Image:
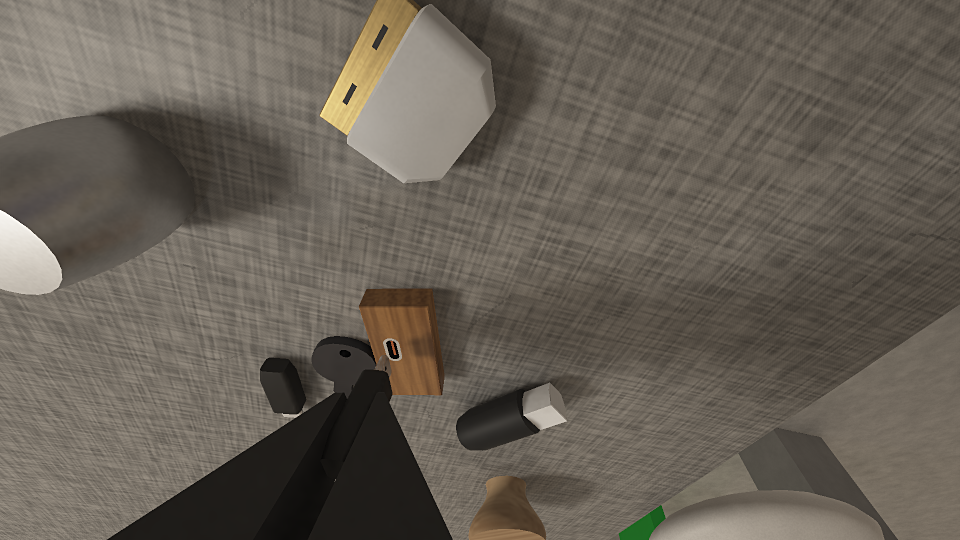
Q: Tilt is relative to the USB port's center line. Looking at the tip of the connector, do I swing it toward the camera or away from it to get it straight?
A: Toward

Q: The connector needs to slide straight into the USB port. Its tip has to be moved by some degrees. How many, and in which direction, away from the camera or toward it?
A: 2 degrees, toward the camera.

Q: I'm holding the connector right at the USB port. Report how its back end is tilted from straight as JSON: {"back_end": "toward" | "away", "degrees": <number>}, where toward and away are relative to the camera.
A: {"back_end": "toward", "degrees": 2}

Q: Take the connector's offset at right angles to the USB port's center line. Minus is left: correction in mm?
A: 1 mm

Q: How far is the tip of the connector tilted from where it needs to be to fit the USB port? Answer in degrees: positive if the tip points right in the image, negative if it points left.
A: +7°

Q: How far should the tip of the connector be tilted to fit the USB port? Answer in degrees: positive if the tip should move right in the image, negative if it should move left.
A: -7°

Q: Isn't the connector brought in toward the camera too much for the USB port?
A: Yes

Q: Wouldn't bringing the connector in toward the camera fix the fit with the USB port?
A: No
